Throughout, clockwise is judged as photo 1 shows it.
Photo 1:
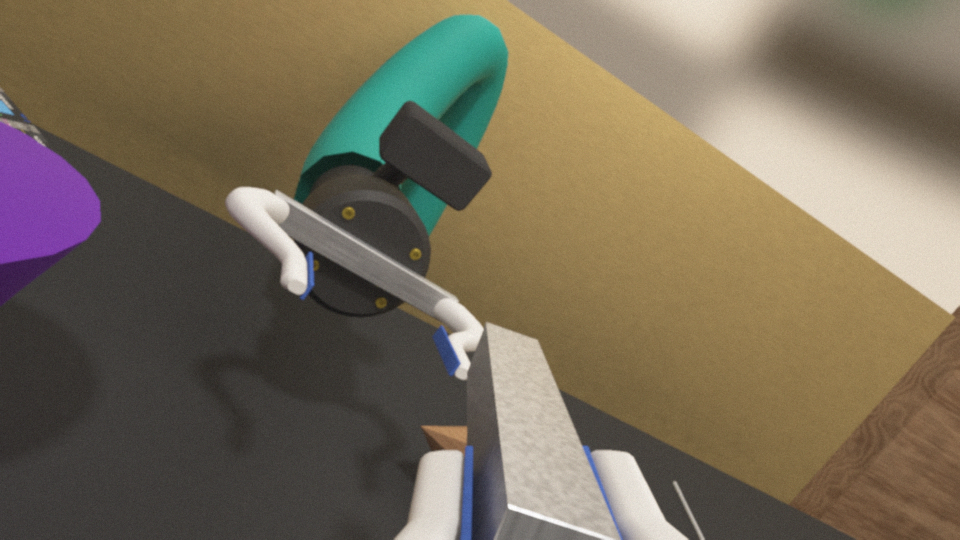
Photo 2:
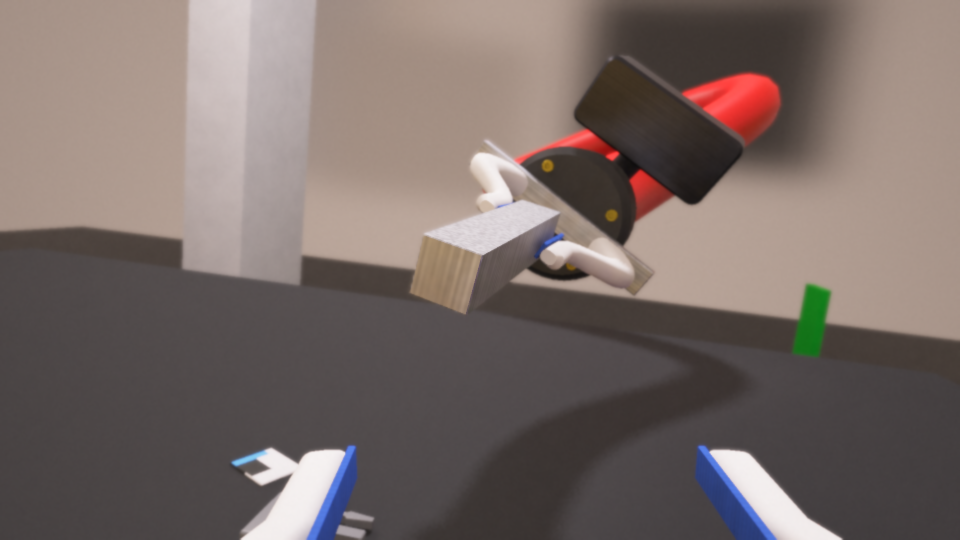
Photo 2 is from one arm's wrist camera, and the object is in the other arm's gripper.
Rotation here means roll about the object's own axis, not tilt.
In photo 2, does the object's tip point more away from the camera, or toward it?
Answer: toward

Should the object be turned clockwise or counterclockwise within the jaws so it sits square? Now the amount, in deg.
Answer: 20° counterclockwise

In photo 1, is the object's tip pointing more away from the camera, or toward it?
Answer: away
